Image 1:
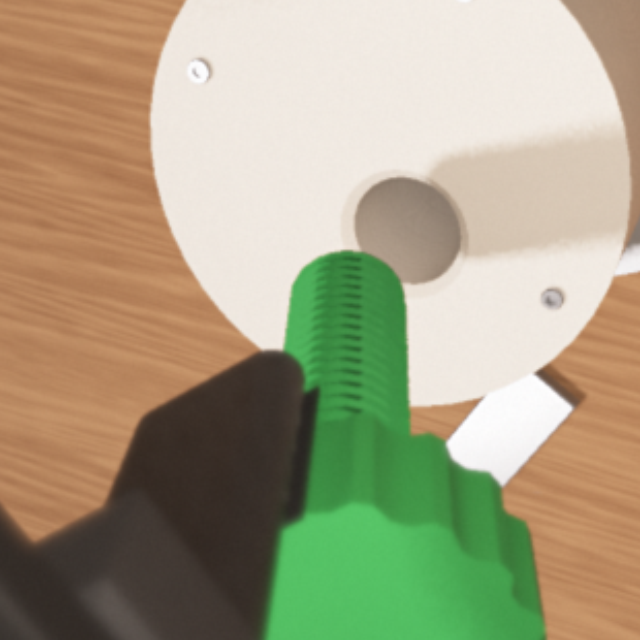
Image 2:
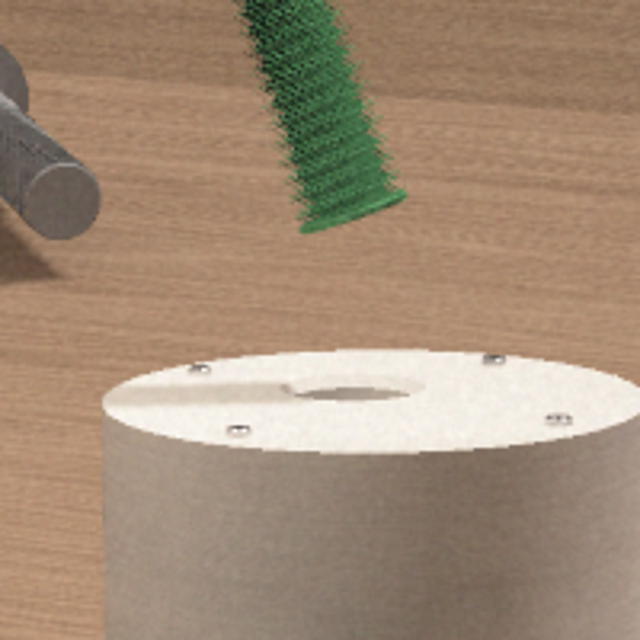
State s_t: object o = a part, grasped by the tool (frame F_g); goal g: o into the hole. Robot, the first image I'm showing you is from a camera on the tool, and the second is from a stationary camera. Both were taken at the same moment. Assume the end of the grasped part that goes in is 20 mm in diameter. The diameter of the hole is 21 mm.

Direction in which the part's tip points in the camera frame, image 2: [0.33, 0.93, 0.13]
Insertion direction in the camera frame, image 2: [0.04, 0.96, 0.27]
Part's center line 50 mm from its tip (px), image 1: (339, 475)
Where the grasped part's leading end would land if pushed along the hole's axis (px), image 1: (403, 236)
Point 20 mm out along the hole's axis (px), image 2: (354, 271)
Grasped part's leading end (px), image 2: (354, 217)
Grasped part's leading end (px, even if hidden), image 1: (348, 302)
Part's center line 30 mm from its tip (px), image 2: (300, 48)
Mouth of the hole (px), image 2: (353, 387)
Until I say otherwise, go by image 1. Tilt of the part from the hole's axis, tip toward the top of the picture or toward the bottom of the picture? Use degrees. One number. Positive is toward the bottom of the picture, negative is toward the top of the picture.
-1
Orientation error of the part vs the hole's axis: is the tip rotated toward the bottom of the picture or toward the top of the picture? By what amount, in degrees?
Up, 1°
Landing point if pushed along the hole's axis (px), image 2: (353, 387)
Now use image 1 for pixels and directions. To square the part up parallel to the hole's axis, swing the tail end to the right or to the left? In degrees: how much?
Left, 19°
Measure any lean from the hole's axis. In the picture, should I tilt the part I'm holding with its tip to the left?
No
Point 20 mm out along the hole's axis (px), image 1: (367, 279)
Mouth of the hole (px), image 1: (403, 236)
